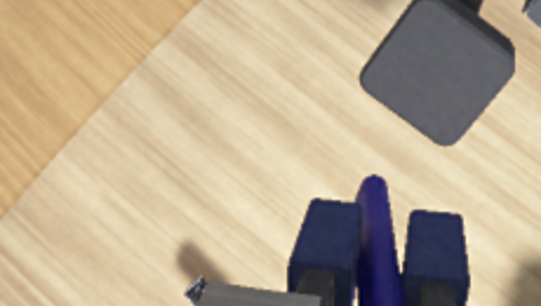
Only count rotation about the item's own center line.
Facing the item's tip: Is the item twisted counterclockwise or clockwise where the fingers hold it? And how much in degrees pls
Counterclockwise, 15°
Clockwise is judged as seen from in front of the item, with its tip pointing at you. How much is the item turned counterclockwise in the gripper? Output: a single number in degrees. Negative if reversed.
15
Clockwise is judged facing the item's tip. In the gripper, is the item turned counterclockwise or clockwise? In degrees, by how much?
Counterclockwise, 15°
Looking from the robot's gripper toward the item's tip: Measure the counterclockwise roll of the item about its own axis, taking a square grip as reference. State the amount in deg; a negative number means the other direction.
-15
